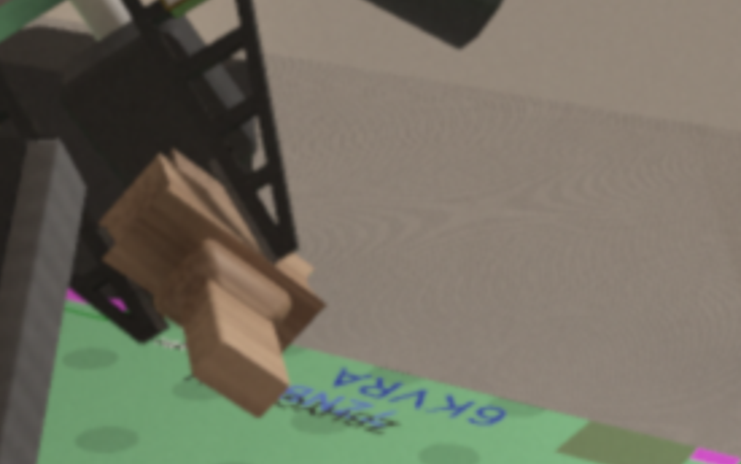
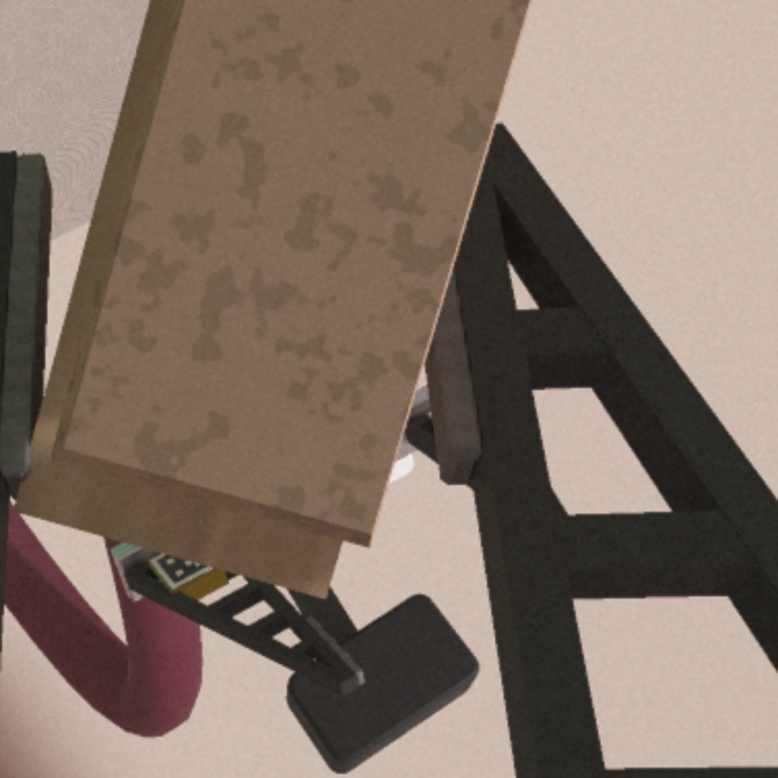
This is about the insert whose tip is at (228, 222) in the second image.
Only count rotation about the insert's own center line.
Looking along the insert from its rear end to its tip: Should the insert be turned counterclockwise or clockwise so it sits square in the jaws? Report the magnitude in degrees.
18° counterclockwise
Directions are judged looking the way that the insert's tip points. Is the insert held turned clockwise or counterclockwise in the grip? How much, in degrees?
18° clockwise
